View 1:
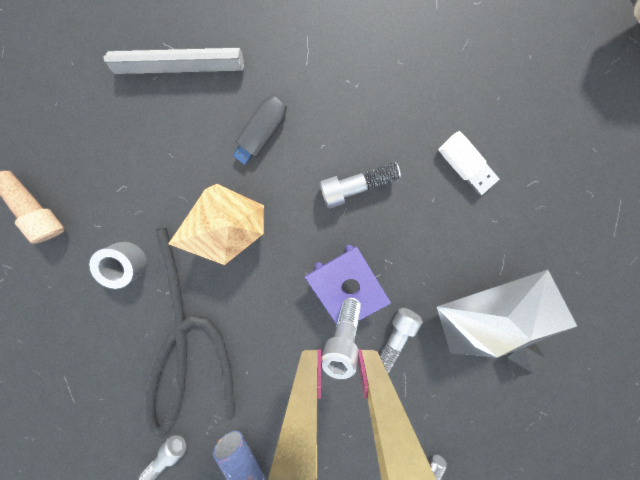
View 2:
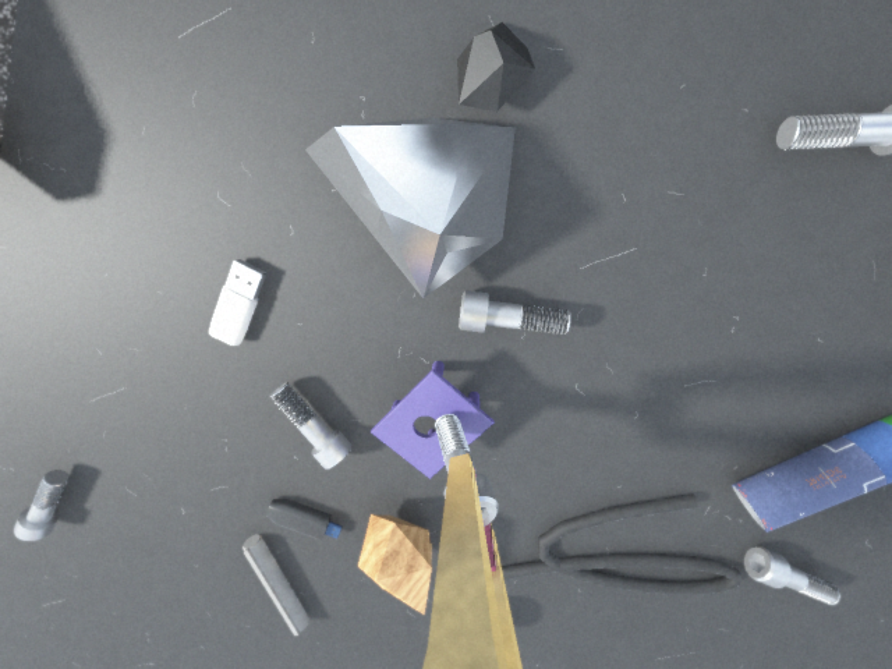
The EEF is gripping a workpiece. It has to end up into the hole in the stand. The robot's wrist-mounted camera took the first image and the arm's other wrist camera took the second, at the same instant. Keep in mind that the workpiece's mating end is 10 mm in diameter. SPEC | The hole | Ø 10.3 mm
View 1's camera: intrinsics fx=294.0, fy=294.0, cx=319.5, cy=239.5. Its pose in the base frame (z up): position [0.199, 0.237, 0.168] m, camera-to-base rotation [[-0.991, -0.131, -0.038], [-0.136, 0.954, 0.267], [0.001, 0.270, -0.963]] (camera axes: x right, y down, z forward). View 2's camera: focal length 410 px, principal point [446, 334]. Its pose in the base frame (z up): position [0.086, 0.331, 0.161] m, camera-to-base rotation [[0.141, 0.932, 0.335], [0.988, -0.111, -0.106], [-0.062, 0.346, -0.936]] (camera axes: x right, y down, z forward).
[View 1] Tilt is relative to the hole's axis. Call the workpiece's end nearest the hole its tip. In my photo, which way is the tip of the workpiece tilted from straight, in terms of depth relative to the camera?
Toward the camera

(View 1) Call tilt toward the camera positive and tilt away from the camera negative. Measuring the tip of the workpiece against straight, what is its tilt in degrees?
+9°

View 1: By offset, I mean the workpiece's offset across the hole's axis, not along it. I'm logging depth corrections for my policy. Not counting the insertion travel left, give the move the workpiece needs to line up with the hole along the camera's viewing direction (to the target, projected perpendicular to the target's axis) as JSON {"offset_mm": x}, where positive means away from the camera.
{"offset_mm": -9.1}

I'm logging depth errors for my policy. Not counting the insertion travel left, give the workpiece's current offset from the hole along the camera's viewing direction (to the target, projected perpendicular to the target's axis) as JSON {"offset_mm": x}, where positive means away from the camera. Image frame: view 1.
{"offset_mm": 9.1}

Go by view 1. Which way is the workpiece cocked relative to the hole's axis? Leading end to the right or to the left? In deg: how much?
Right, 16°

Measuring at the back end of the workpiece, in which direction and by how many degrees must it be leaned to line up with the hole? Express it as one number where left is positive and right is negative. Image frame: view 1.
-16°
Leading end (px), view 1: [351, 304]
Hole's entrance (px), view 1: [350, 287]
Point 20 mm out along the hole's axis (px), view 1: [355, 305]
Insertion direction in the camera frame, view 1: [0.00, -0.27, 0.96]
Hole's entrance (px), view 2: [425, 427]
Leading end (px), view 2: [447, 422]
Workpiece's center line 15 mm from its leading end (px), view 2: [455, 451]
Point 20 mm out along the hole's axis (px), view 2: [419, 458]
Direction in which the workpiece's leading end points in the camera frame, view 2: [-0.20, -0.50, 0.84]
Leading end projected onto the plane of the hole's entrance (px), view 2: [447, 420]
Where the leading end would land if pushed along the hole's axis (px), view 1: [351, 303]
